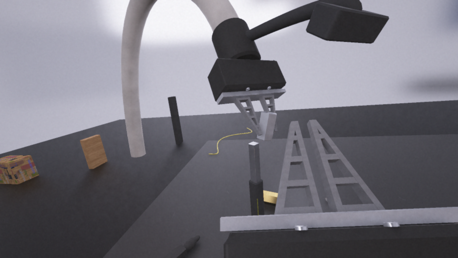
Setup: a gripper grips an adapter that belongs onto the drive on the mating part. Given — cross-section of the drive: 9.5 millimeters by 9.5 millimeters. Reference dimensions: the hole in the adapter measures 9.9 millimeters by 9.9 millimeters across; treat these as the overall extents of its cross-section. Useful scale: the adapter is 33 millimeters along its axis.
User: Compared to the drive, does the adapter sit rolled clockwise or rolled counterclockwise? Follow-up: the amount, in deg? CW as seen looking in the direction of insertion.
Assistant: Can't tell exactly from this view: somewhere between 17 degrees clockwise and 12 degrees counterclockwise. A closer look or another angle would help.
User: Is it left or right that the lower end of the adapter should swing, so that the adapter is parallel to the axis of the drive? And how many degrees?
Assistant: 12 degrees right
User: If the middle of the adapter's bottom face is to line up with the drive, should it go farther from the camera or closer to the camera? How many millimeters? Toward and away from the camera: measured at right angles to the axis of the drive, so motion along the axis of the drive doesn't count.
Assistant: Unclear from this view: somewhere between 20.0 mm closer and 5.0 mm closer. I'd look again from closer, or from another side.
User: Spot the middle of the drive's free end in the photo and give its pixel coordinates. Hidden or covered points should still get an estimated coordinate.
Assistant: (253, 143)
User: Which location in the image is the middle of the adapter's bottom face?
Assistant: (264, 138)
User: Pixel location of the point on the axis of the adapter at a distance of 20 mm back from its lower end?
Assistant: (266, 123)
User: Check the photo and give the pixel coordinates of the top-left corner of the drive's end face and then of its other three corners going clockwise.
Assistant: (248, 143), (253, 141), (259, 143), (254, 145)
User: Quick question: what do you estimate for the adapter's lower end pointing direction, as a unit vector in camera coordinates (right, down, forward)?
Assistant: [-0.13, 0.96, 0.23]
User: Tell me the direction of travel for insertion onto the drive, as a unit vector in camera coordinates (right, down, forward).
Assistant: [0.09, 0.96, 0.26]
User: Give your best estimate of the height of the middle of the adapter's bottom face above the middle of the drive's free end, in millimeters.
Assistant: 2.3
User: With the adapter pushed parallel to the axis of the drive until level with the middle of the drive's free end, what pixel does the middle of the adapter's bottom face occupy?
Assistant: (264, 140)
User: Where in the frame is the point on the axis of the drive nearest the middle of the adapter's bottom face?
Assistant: (253, 141)
